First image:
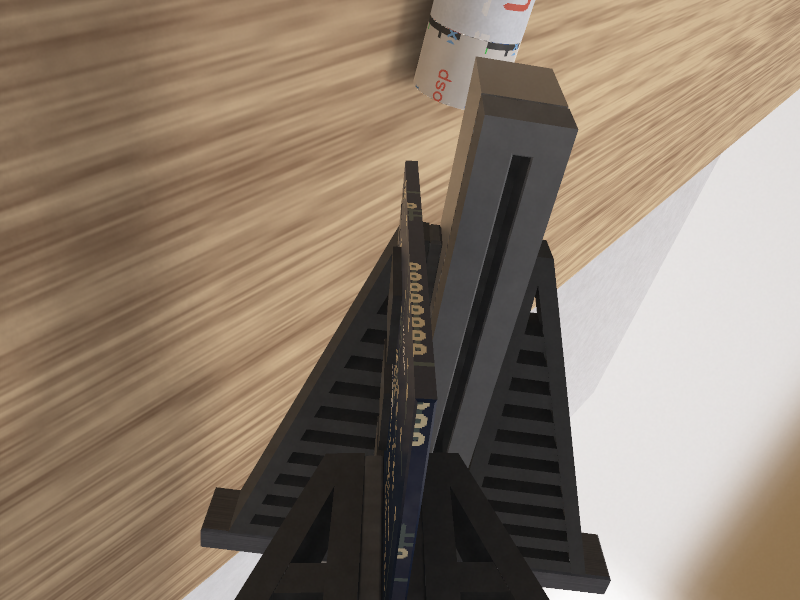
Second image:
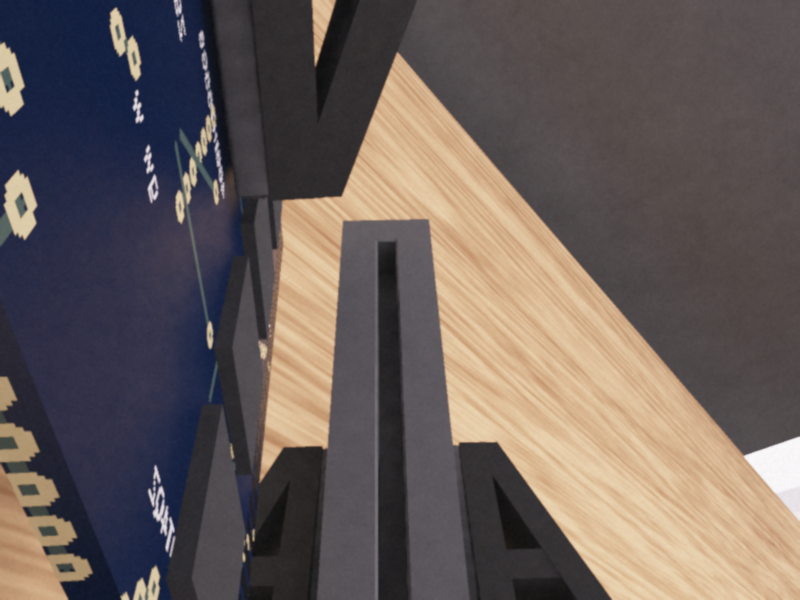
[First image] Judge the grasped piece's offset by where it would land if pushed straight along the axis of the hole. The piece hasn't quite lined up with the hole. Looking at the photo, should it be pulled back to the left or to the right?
It should be pulled back to the right.

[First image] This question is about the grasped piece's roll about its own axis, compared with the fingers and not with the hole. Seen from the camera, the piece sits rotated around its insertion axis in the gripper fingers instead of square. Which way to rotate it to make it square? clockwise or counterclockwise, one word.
counterclockwise

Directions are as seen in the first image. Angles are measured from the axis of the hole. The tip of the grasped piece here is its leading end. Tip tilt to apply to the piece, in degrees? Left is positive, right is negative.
-3°

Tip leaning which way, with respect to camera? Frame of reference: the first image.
Away from the camera.

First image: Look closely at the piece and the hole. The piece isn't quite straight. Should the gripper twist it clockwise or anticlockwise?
clockwise

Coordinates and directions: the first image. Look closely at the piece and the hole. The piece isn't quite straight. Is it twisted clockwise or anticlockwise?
anticlockwise

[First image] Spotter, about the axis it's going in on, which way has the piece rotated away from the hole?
Counterclockwise
